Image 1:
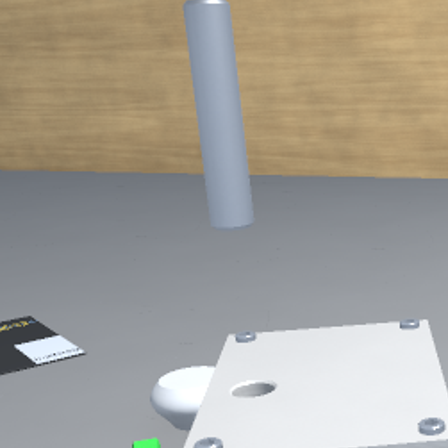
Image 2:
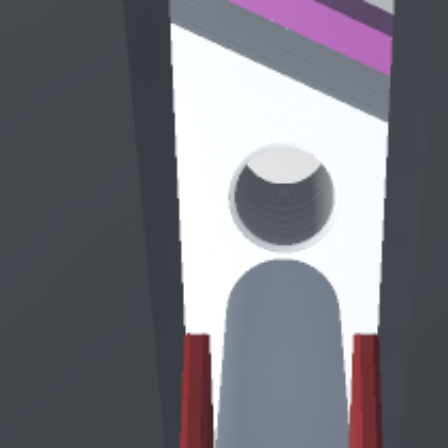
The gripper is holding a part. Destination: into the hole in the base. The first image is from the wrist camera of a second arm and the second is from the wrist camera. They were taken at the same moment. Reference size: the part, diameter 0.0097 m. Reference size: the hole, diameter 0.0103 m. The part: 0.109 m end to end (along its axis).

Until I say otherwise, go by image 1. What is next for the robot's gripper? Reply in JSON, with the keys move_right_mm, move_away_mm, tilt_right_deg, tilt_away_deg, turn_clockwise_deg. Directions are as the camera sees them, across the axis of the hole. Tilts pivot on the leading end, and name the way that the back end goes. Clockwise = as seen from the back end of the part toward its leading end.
{"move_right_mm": 0.0, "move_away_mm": 0.3, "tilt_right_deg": 0, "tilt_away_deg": 0, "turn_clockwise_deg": 0}
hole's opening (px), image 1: [253, 388]
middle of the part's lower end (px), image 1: [233, 227]
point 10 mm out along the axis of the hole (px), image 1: [248, 349]
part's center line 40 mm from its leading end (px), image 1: [211, 44]
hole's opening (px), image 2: [284, 198]
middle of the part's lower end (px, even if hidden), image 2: [283, 310]
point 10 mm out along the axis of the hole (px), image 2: [284, 223]
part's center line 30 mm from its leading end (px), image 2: [283, 432]
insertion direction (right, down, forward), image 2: [0.00, -0.42, 0.91]
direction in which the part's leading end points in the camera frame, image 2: [0.00, -0.43, 0.90]
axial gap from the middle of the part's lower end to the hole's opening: 40 mm
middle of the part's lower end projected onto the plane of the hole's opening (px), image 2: [282, 197]
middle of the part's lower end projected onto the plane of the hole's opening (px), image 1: [253, 388]
